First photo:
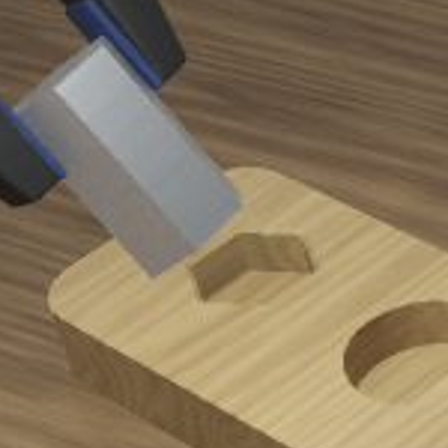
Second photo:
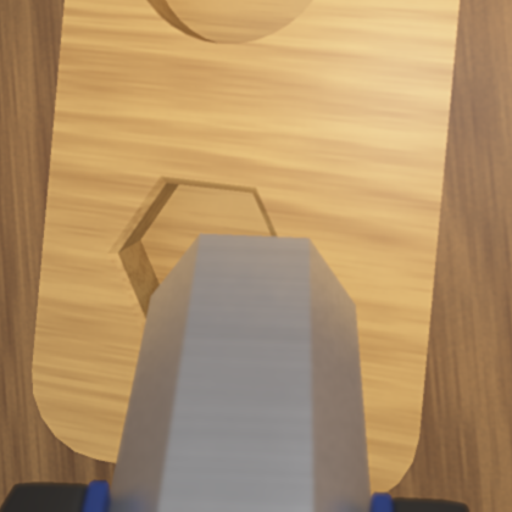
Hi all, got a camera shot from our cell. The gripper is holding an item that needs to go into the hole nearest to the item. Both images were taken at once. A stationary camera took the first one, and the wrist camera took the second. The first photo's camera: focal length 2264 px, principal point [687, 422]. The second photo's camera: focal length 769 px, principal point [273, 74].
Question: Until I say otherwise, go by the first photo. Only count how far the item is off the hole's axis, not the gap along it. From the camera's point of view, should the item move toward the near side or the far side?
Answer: Toward the far side.
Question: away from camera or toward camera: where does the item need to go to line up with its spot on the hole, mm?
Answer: away from camera, 5.8 mm
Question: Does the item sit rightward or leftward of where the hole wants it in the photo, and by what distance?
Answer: Leftward, 7.6 mm
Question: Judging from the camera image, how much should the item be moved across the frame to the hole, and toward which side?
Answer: 7.6 mm toward the right
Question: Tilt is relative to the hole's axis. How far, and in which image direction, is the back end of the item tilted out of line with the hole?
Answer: 26° to the left
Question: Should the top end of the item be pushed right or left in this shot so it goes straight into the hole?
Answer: Right.
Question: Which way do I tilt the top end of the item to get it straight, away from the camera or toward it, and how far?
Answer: Toward the camera, 23 degrees
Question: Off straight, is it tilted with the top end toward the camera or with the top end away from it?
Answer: Top away
